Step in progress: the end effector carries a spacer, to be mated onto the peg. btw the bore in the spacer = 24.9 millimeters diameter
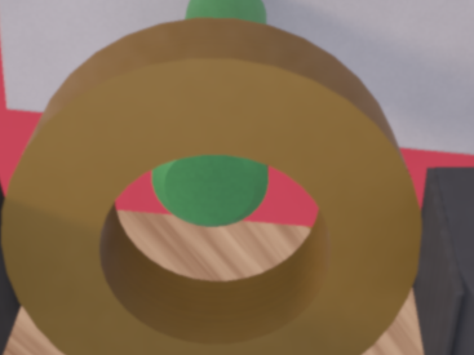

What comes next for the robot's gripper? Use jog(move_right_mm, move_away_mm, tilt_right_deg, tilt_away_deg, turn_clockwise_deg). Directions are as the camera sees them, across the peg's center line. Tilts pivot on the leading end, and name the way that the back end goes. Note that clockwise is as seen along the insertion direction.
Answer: jog(-1.3, 7.3, -1, 4, 0)
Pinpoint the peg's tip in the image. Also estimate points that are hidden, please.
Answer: (209, 188)
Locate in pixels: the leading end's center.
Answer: (218, 198)
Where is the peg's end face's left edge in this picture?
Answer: (164, 183)
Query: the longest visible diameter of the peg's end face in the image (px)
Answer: 90
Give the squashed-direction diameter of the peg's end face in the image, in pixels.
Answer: 74
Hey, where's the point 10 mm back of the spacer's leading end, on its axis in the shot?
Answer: (216, 244)
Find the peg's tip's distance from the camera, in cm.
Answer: 11.0 cm
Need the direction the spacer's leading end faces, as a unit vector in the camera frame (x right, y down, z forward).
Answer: [-0.07, -0.54, 0.84]
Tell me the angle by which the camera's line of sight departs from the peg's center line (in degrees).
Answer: 34
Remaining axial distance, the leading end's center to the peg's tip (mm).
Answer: 13 mm
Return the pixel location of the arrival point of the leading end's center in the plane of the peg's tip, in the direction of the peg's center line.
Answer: (222, 144)
